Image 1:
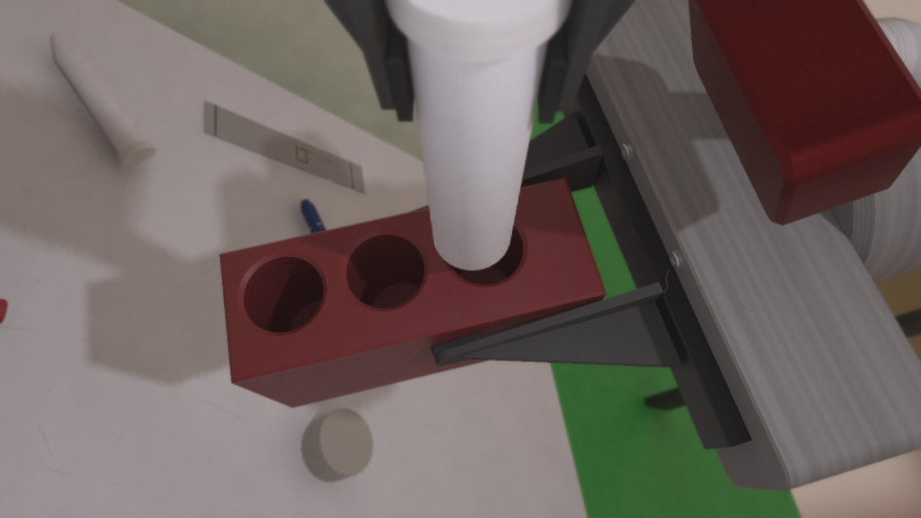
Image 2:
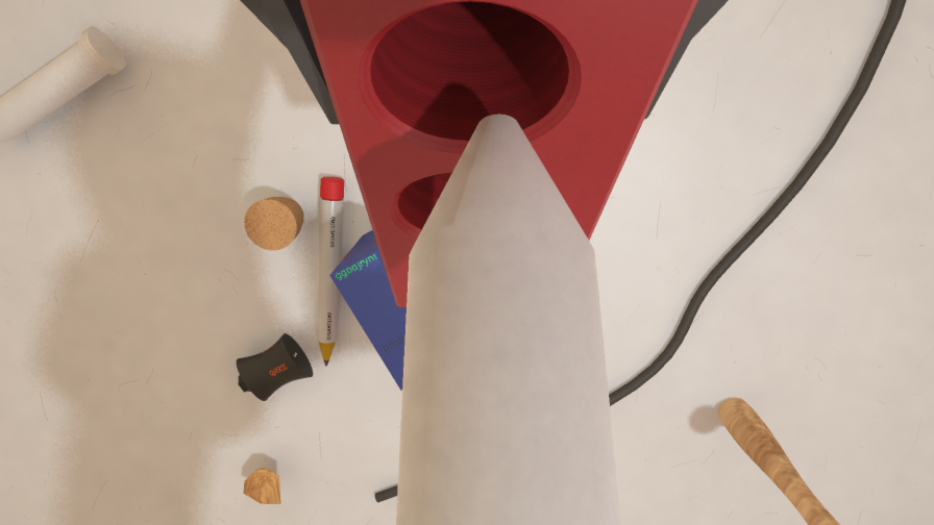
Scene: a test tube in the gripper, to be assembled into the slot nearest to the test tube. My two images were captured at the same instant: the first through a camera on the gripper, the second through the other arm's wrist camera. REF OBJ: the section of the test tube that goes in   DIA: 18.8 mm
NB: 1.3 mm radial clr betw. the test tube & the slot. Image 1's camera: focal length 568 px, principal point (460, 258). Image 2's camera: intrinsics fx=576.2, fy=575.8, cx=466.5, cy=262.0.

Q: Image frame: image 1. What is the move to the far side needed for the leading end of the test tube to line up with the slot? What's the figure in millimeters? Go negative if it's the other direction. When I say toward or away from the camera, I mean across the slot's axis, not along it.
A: 4.4
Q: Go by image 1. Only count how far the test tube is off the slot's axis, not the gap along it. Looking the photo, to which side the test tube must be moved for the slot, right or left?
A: Right
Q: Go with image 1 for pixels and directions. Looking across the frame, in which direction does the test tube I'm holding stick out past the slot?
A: To the left.
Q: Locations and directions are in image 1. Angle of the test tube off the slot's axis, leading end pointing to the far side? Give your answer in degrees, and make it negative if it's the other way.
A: 0
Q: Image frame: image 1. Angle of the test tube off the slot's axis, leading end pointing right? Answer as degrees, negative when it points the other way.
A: 0
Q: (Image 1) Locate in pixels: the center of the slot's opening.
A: (484, 246)
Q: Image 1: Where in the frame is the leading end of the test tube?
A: (471, 259)
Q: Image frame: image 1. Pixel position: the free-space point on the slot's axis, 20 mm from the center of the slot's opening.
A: (486, 214)
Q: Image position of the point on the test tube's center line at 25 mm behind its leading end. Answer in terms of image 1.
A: (472, 219)
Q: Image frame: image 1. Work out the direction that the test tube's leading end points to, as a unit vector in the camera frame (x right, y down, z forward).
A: [0.01, 0.36, 0.93]
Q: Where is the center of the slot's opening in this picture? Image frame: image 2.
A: (469, 90)
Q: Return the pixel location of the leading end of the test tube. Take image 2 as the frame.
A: (498, 127)
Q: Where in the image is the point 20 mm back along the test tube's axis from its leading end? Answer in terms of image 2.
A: (501, 291)
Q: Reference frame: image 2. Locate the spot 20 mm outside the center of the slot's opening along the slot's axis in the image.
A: (468, 259)
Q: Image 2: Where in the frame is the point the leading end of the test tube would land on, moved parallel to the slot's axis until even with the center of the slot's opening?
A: (497, 117)
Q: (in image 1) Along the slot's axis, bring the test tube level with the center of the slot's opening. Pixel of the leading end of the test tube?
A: (471, 260)
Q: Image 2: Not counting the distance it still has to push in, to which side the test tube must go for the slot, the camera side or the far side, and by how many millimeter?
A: To the camera side, 4.7 mm.
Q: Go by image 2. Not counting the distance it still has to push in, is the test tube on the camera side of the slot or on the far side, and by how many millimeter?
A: On the far side, 4.7 mm.
